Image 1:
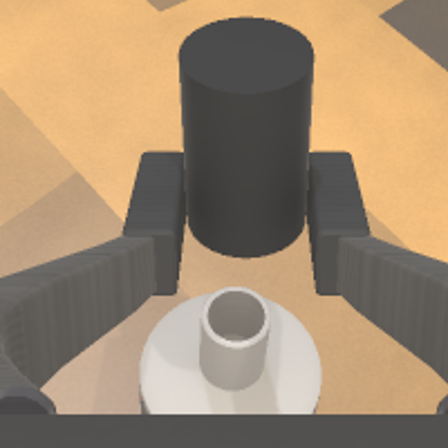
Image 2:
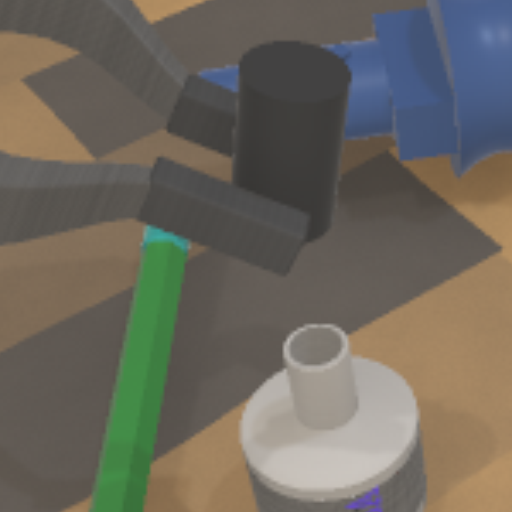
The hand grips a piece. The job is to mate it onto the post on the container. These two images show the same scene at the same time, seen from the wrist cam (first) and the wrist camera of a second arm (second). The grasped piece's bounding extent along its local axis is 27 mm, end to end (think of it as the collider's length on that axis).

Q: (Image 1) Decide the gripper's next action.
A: Swing the piece's tail end 4 degrees right and 12 degrees towards the camera, pivoting on its lower end. Move the piece 1.6 mm away from the camera. Then slide it straight on.
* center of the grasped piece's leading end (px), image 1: [246, 217]
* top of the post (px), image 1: [236, 315]
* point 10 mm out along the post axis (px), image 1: [239, 284]
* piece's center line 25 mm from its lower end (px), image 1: [246, 69]
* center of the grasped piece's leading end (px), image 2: [282, 214]
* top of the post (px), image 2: [315, 346]
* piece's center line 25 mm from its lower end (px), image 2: [294, 84]
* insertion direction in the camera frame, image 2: [0.02, 0.74, 0.67]
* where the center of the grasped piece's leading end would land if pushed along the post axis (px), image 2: [306, 345]
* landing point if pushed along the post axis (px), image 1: [235, 324]

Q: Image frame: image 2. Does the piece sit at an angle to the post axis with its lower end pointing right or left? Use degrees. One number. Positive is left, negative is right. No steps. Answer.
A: +12

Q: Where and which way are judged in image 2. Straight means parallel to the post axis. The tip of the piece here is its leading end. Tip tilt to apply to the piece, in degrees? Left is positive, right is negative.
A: -12°
